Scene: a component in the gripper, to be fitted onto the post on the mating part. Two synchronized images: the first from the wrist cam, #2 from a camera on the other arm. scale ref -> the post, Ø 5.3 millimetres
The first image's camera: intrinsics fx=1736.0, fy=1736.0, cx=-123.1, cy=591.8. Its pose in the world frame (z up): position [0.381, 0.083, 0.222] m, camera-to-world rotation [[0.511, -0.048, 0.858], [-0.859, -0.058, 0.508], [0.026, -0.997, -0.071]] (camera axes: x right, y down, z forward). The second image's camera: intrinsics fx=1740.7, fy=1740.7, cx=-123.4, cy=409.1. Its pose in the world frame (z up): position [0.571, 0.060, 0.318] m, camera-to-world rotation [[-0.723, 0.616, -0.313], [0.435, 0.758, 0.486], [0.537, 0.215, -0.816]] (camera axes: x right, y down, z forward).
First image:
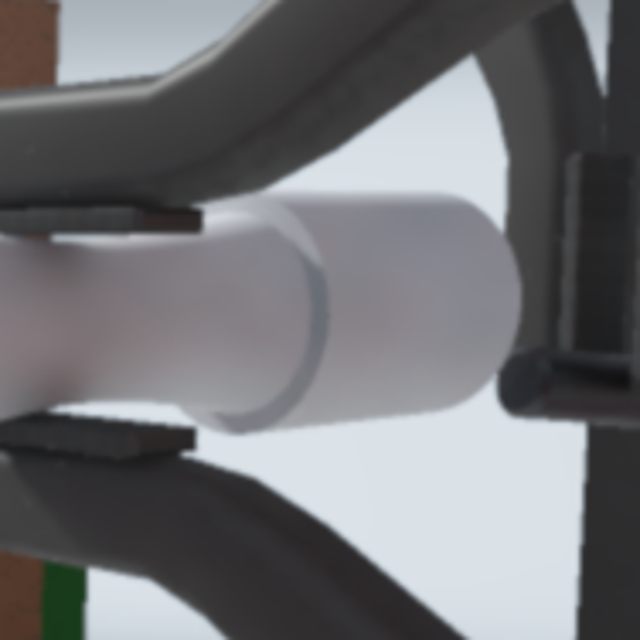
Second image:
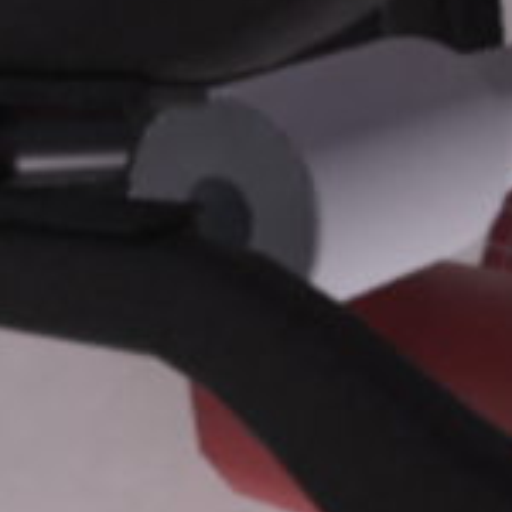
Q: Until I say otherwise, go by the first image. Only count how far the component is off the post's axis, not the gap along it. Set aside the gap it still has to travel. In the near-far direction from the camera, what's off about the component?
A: It's too far from the camera.
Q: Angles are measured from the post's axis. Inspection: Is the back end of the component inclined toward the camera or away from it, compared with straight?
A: The back end is inclined 10.3° toward the camera.
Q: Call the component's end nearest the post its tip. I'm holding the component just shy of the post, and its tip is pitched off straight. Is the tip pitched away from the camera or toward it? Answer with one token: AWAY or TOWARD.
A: AWAY
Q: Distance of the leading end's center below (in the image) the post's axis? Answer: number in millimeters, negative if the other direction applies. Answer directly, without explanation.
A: -5.0
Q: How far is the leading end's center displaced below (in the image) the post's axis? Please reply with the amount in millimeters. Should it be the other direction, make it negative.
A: -5.0
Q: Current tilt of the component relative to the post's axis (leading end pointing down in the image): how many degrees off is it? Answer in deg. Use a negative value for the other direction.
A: -6.0
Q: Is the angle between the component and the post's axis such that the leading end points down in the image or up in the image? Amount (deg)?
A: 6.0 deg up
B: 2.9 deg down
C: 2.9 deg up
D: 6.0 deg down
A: A
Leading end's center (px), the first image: [425, 303]
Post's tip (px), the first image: [517, 382]
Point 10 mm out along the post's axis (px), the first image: [414, 373]
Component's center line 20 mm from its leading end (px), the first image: [239, 313]
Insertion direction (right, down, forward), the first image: [0.89, 0.01, 0.46]
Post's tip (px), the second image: [111, 138]
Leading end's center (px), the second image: [218, 218]
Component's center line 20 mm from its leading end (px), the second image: [403, 152]
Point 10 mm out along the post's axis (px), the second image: [225, 133]
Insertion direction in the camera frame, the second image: [-0.85, 0.11, -0.51]
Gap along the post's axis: 4.7 mm
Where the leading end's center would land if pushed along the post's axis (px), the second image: [163, 222]
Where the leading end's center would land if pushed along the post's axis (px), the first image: [472, 308]
